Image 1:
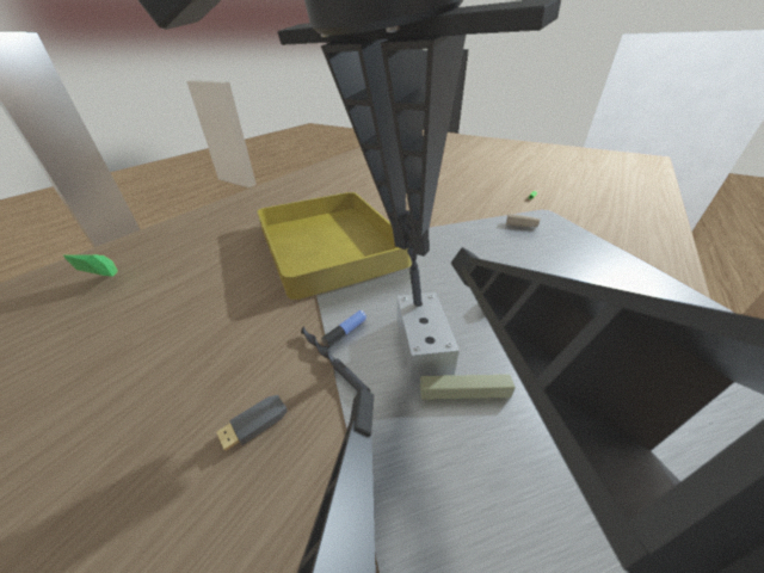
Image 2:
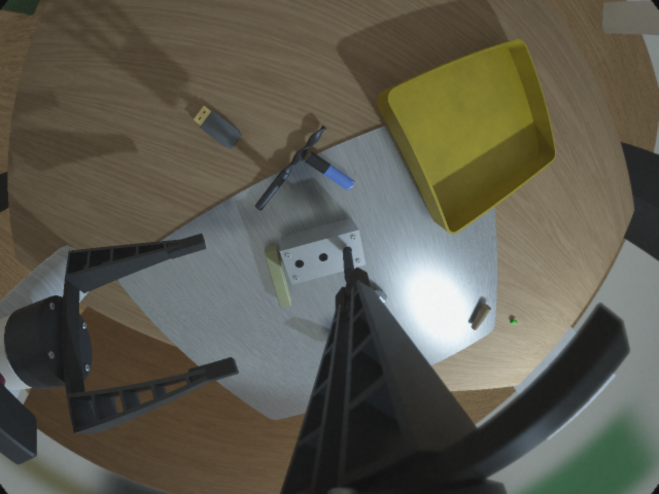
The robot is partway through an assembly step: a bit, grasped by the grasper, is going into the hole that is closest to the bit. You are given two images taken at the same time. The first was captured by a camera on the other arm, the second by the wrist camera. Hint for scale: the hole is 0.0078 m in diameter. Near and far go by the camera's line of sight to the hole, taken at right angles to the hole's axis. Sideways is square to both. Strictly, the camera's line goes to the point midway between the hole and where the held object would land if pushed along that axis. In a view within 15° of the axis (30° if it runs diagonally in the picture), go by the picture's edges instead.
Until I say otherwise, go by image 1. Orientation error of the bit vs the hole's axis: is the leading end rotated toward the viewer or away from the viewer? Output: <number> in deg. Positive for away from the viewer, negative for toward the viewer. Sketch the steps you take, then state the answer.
If it were straight, the bit would be seen about 50° from end-on
It's seen about 41° from end-on
Its rear end leans 50 - 41 = 9° toward the viewer, so its leading end points away from the viewer
=> +9

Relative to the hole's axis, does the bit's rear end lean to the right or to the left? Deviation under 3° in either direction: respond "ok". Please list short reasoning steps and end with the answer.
Leading end at (417, 302)
50 mm back along its center line: (412, 256)
If it were straight, that would be at (421, 249)
The difference has a component of 7.9 px to the left
At about 1.4 px/mm, that's 7.9 / 1.4 = 5.6 mm
Its rear end leans asin(5.6 / 50) = 6° that way, so its leading end points to the right
=> Left
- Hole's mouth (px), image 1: (418, 303)
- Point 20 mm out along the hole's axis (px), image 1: (419, 284)
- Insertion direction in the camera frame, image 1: [0.02, 0.80, 0.61]
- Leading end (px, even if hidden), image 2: (347, 251)
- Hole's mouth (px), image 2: (347, 250)
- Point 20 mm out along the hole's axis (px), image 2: (352, 262)
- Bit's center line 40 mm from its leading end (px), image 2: (349, 272)
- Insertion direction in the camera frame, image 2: [-0.14, -0.44, 0.89]
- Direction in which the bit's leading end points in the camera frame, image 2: [0.02, -0.34, 0.94]
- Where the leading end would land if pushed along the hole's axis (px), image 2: (346, 250)
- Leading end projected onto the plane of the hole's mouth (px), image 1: (417, 304)
